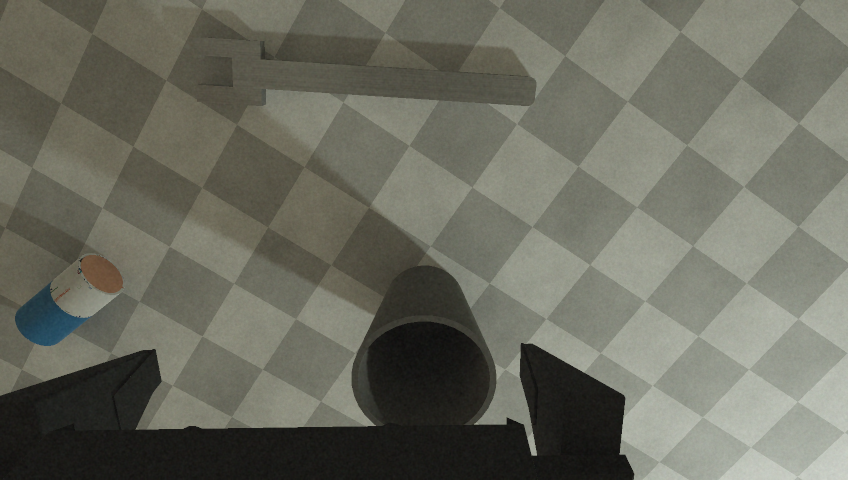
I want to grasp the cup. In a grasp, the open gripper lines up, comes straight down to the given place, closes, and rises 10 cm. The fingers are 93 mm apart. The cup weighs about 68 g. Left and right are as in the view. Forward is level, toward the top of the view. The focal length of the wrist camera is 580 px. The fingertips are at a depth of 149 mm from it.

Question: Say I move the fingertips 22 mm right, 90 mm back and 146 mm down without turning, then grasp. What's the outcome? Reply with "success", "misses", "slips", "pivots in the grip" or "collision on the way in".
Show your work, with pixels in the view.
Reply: Open fingertips: (340, 369) and (510, 366)
Their height above the table: 87 mm
Way in: clear.
The fingers overlap it by 12 mm from their tips.
Width at the pads: 75 mm
Once gripped, the pads press on it head-on.
Weight: about 68 g
Center of mass: (424, 334), 4 mm horizontally from the middle of where it's gripped
The pads can hold that.
Answer: success
